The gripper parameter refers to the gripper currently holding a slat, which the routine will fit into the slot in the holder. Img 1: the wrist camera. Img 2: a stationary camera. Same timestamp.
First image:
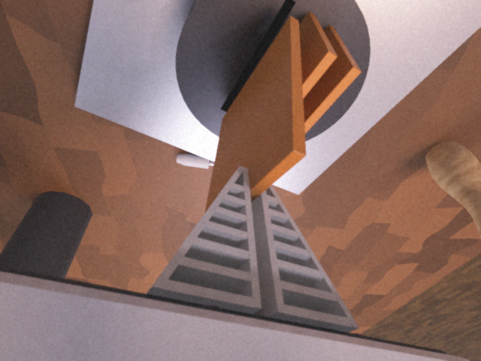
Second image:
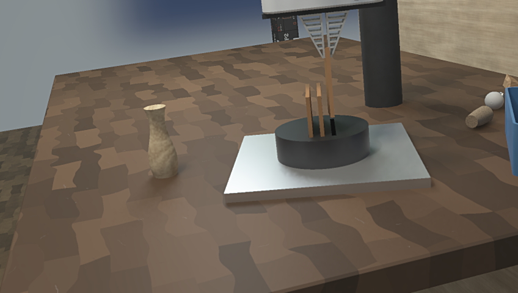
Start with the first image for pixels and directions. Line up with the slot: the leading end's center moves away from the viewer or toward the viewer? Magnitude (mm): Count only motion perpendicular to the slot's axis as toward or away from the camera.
toward, 1.5 mm
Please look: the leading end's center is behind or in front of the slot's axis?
behind
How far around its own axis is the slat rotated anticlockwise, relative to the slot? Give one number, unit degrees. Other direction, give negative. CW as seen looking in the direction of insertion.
1
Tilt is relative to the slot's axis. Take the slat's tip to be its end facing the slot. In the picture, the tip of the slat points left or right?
right
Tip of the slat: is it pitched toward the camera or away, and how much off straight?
Toward, 8°
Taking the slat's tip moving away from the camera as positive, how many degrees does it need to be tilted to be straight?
8°
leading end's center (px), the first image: (254, 77)
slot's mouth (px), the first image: (253, 62)
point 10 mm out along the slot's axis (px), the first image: (253, 71)
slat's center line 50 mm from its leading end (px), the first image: (246, 153)
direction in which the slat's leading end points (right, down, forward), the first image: [0.09, -0.80, 0.60]
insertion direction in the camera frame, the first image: [0.00, -0.70, 0.71]
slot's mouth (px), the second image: (333, 126)
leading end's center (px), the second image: (331, 114)
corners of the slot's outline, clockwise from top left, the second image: (329, 119), (334, 118), (336, 135), (331, 135)
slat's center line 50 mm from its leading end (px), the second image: (327, 69)
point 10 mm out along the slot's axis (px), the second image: (332, 118)
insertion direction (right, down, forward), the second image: [0.11, 0.95, 0.28]
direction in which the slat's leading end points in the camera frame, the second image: [0.09, 0.99, 0.12]
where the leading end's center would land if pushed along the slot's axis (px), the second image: (332, 126)
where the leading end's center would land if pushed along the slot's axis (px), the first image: (253, 65)
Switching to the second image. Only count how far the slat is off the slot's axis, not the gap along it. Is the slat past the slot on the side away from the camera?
Yes
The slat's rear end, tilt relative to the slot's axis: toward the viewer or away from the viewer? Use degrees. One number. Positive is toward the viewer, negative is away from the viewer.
-10
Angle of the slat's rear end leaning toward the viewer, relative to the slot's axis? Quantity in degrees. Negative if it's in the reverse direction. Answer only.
-10
